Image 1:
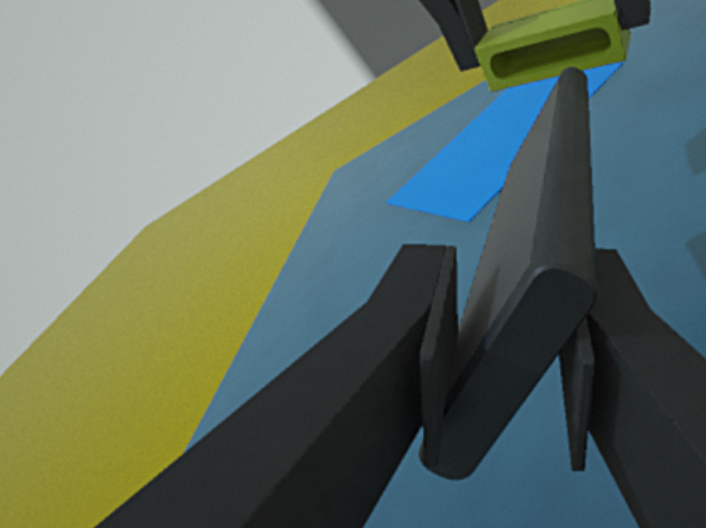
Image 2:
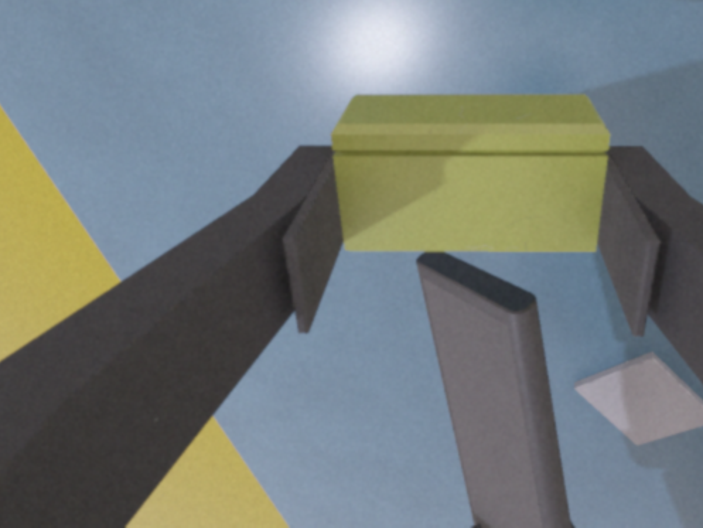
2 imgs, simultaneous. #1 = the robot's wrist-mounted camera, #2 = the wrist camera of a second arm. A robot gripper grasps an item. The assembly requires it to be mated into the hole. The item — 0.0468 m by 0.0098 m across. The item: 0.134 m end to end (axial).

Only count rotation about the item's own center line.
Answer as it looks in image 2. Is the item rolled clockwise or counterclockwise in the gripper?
counterclockwise

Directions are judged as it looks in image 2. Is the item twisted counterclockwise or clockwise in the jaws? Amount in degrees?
26° counterclockwise

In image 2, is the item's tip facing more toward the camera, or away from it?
toward
